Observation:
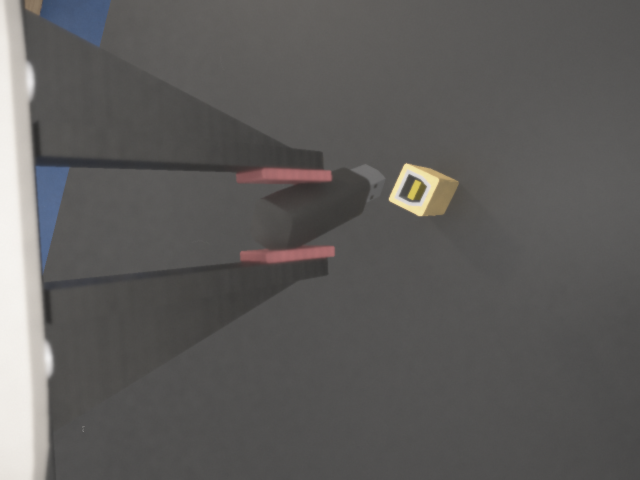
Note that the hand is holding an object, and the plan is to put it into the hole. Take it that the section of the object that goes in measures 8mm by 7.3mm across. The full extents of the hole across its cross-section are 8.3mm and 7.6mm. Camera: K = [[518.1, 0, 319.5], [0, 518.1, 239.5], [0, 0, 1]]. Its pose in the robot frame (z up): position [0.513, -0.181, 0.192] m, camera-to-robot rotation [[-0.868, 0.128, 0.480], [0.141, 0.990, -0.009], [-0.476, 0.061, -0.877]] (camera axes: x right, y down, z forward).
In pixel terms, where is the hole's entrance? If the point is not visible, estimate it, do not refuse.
[413, 189]

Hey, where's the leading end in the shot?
[372, 181]

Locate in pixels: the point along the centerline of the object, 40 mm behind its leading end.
[288, 219]

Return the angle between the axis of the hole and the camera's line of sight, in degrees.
18.3°

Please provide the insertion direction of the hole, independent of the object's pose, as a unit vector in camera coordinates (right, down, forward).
[0.48, -0.06, 0.88]

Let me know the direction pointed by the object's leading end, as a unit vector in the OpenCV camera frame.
[0.55, -0.30, 0.78]

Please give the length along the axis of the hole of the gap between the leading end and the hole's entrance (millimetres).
28.0 mm

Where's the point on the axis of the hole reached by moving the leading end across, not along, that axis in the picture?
[381, 187]

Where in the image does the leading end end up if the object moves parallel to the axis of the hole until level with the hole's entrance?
[405, 184]

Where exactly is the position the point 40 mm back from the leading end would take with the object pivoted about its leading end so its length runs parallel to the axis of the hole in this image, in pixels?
[301, 174]

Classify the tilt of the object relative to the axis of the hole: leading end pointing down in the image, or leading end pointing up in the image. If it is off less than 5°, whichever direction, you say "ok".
Up

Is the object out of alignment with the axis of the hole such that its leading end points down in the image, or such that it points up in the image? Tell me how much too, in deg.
Up, 14.7°

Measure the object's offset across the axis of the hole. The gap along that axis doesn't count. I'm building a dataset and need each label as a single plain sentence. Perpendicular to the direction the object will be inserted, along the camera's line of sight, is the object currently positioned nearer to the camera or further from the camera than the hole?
It is positioned further from the camera.

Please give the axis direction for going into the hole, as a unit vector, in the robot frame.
[0.00, 0.00, -1.00]

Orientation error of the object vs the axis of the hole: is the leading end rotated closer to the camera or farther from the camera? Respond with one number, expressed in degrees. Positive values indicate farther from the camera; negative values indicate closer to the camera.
-4.9

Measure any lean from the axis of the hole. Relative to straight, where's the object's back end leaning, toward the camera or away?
It's leaning away from the camera.

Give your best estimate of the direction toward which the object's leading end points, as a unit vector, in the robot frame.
[-0.14, -0.22, -0.96]

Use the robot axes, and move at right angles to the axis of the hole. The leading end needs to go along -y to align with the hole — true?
No

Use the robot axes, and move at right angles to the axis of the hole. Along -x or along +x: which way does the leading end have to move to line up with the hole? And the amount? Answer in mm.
-x, 2.6 mm

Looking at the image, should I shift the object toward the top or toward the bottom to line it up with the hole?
Shift it toward the bottom of the image.

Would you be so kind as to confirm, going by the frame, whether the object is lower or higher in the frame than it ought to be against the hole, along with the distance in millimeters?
Higher, 1.4 mm

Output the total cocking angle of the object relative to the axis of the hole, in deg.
15.5°
